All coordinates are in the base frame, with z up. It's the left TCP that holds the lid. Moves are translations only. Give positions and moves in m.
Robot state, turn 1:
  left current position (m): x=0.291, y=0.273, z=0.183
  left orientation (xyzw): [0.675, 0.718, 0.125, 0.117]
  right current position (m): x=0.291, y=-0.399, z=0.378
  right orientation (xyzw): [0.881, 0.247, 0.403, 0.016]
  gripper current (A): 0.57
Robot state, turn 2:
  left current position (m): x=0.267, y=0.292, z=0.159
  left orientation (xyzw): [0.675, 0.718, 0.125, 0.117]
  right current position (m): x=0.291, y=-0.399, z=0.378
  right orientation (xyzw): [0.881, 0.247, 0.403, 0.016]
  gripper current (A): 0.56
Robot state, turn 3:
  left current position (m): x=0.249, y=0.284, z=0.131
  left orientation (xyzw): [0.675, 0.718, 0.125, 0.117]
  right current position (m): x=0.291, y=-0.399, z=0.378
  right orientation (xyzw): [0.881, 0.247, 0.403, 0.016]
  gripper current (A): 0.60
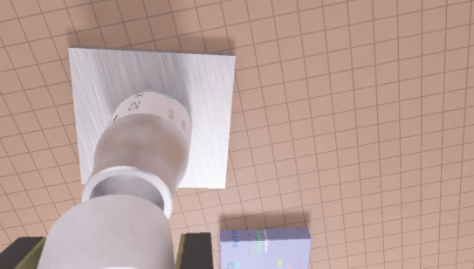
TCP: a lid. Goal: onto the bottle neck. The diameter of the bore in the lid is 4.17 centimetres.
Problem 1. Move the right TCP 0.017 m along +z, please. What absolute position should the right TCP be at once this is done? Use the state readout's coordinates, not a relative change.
x=0.291, y=-0.399, z=0.395

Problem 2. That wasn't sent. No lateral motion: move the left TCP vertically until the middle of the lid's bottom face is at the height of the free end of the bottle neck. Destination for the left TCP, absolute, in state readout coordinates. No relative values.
x=0.249, y=0.284, z=0.110
